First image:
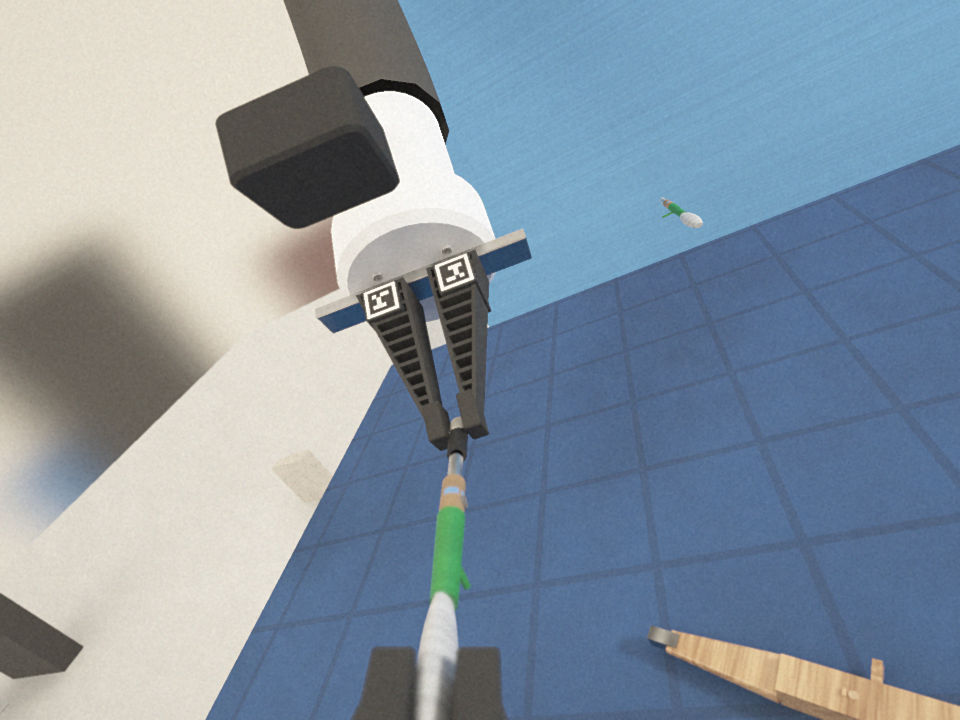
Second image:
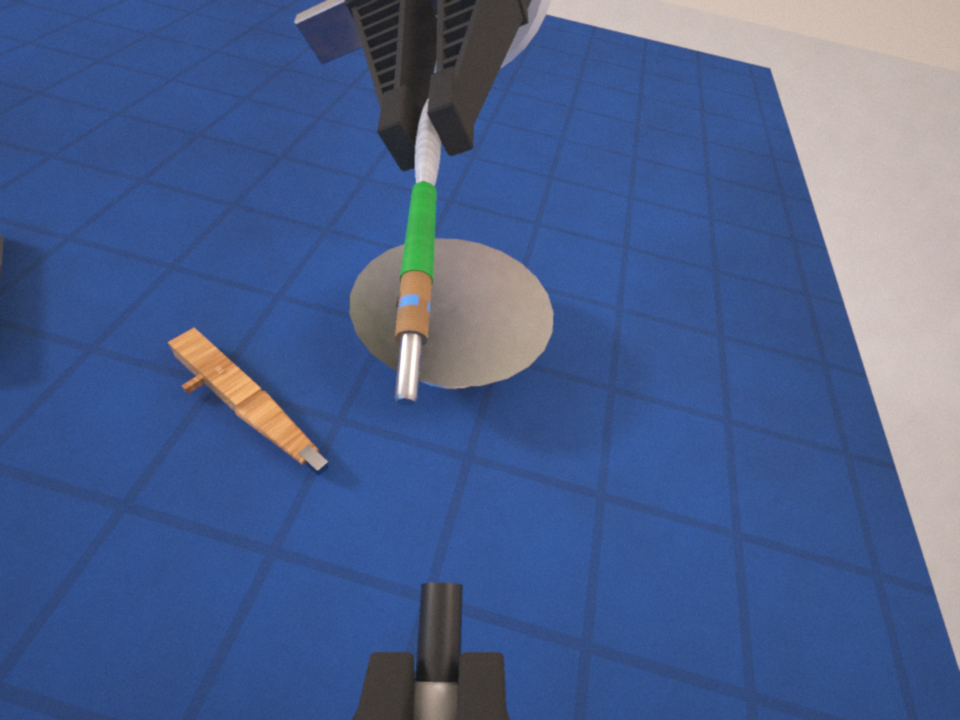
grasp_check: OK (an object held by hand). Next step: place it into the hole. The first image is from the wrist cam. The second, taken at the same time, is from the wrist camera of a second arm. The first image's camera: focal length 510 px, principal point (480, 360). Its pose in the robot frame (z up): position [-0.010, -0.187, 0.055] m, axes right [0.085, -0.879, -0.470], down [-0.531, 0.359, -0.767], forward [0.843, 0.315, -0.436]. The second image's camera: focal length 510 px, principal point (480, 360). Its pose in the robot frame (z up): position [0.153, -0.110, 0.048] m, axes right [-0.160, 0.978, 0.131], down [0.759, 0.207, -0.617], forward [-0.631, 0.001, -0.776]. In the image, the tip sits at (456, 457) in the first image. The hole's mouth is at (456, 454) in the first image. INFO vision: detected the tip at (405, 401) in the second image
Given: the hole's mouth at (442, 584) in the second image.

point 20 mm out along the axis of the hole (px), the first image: (453, 486)
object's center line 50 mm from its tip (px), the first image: (445, 584)
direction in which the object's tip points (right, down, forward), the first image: [0.00, -0.35, 0.94]
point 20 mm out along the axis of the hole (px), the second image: (447, 475)
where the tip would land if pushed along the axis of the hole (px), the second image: (389, 573)
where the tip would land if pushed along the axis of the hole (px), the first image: (460, 414)
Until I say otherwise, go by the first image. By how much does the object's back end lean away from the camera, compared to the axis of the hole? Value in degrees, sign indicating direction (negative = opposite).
0
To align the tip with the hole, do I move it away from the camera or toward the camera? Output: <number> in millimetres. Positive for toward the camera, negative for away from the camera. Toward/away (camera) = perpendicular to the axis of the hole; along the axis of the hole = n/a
-16
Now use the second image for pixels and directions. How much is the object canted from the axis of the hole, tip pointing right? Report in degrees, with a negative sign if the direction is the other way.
0
